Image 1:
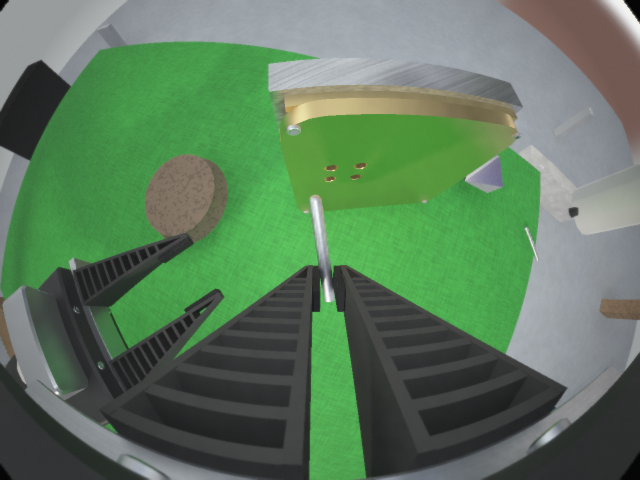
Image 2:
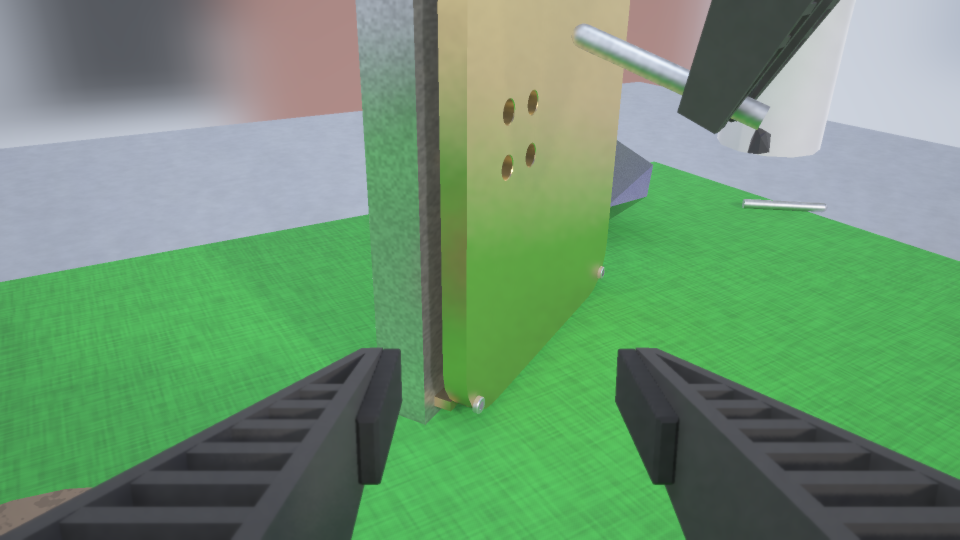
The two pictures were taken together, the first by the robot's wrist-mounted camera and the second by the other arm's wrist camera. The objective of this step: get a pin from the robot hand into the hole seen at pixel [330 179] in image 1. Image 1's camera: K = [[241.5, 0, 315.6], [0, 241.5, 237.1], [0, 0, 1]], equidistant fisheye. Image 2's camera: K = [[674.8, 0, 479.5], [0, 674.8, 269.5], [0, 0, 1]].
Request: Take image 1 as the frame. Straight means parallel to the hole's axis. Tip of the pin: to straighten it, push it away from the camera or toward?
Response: Away

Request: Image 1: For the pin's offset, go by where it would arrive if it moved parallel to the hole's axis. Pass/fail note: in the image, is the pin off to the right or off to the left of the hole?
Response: Off to the left

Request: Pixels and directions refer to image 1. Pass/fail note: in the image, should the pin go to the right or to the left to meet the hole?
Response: To the right

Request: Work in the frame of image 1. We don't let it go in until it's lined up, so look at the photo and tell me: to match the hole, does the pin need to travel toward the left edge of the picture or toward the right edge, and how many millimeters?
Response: Toward the right edge, 7.2 mm

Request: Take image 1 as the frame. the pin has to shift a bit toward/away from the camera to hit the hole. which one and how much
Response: away, 33.3 mm

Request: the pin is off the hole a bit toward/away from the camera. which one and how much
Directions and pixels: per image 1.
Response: toward, 33.3 mm
